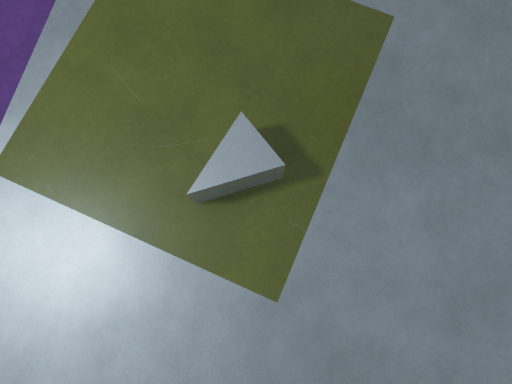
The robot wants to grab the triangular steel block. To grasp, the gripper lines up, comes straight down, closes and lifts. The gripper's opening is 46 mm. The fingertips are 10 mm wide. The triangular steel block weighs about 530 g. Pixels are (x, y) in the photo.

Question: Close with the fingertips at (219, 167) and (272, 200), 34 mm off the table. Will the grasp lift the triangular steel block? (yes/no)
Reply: no
